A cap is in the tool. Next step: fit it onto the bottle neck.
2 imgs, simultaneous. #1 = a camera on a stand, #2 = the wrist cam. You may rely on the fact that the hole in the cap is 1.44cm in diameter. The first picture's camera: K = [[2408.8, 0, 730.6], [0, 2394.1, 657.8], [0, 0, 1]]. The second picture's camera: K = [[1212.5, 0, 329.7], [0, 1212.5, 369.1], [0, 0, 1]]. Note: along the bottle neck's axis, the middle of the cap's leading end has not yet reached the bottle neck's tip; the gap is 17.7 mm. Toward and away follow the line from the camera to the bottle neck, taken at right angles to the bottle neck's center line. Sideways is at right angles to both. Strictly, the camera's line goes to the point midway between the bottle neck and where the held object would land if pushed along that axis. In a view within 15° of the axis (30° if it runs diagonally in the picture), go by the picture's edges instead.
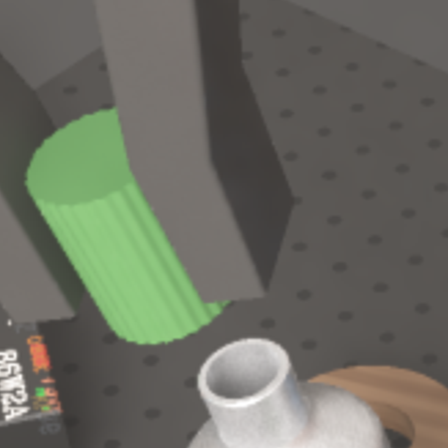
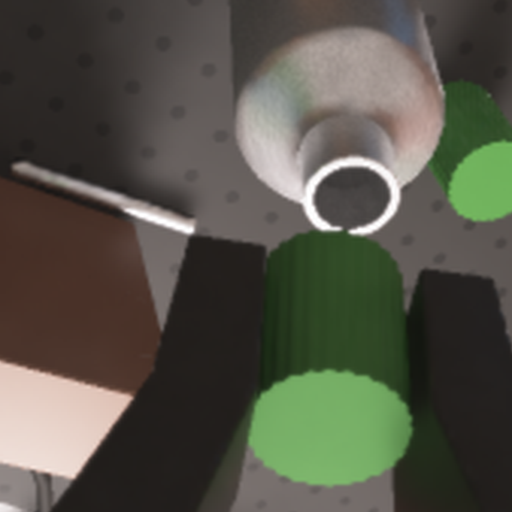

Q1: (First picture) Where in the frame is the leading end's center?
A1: (172, 295)
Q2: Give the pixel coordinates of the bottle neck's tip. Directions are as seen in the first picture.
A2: (242, 371)
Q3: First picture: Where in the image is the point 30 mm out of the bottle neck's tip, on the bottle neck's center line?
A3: (175, 219)
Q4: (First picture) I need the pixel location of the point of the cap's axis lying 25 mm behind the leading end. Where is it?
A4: (96, 161)
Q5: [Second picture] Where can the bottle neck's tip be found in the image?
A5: (351, 198)
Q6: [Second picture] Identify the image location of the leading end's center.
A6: (329, 287)
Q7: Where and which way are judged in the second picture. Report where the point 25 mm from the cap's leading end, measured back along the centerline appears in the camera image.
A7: (329, 425)
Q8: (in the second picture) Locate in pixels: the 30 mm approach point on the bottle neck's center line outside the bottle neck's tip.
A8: (373, 344)
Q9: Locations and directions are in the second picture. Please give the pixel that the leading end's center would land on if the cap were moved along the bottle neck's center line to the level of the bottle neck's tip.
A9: (319, 206)
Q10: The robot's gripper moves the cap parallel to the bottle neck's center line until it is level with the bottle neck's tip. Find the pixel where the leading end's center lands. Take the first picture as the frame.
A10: (212, 381)
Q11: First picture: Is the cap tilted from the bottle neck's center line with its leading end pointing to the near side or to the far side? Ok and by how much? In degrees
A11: near side, 3°
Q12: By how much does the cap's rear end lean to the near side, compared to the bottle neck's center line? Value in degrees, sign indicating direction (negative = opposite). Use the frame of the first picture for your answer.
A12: -3
